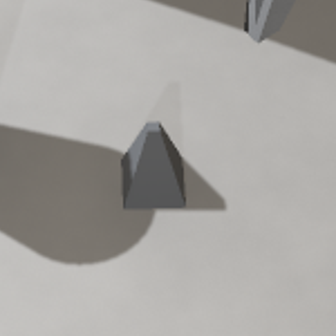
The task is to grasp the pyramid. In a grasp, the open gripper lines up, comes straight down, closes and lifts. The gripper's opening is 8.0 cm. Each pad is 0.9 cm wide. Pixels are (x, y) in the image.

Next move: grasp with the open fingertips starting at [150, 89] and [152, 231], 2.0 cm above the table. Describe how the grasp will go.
It's held firmly, and lifts cleanly.
